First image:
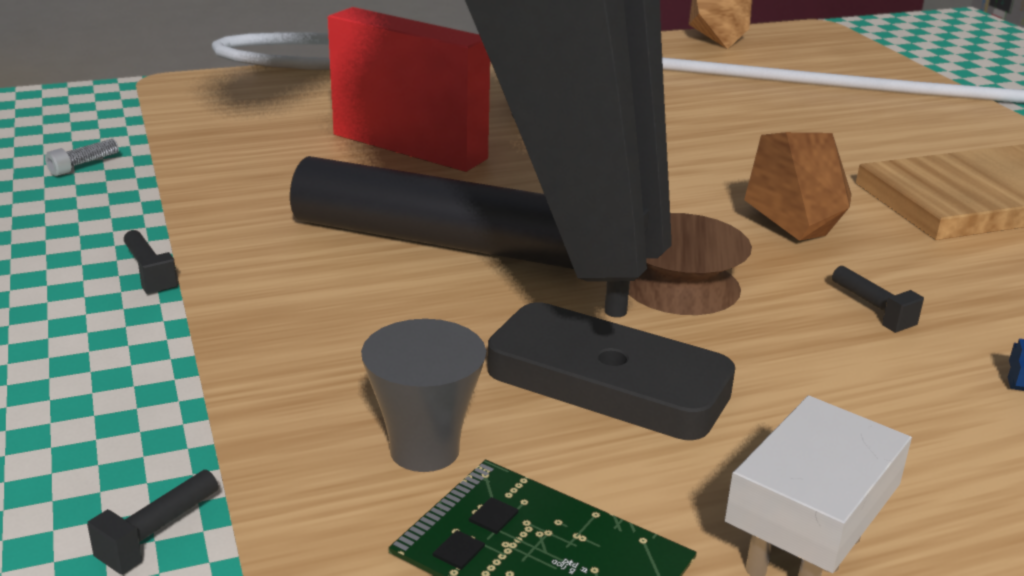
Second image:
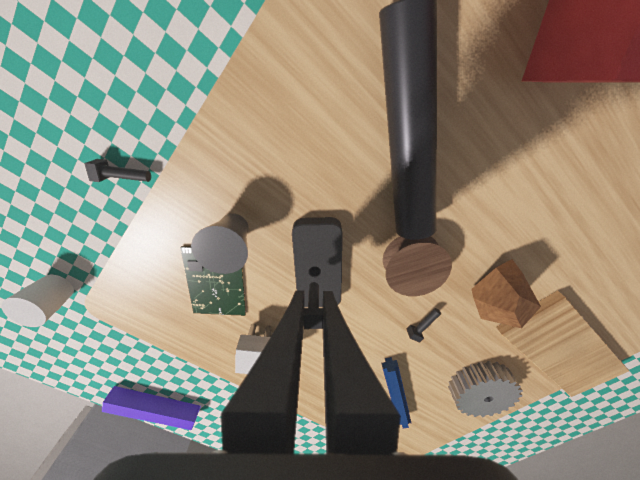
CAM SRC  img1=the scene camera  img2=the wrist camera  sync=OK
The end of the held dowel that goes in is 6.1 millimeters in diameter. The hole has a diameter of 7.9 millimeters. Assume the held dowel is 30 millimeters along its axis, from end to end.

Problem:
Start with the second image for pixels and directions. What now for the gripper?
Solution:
It's lined up and straight, so slide it straight in.
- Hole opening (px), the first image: (612,356)
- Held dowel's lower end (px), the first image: (615,311)
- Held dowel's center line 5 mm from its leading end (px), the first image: (617,295)
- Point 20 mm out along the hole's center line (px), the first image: (618,293)
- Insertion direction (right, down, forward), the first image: [-0.03, 0.87, 0.50]
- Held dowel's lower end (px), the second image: (313,286)
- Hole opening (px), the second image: (315,271)
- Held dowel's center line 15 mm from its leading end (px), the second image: (313,303)
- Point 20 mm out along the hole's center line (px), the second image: (314,291)
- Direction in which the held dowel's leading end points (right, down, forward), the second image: [0.00, -0.49, 0.87]
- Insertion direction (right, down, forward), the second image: [0.00, -0.49, 0.87]
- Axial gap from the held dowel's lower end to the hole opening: 14.7 mm
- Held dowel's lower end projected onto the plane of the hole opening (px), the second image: (314,271)
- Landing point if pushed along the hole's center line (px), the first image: (611,357)
